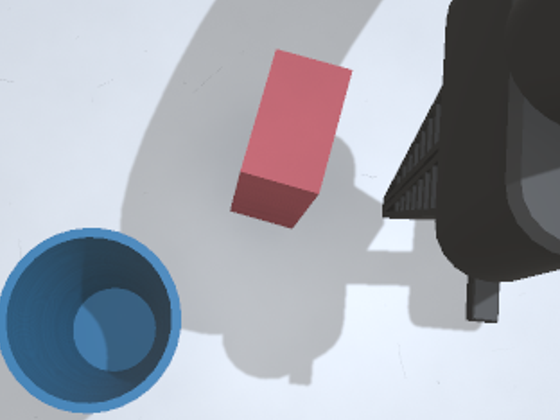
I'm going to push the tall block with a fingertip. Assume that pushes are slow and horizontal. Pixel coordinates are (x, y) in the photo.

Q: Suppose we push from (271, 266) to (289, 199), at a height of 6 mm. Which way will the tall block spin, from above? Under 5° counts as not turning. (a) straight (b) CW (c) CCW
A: c

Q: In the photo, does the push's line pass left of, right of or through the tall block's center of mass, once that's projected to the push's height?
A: Right of it

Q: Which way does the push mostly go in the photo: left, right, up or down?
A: up
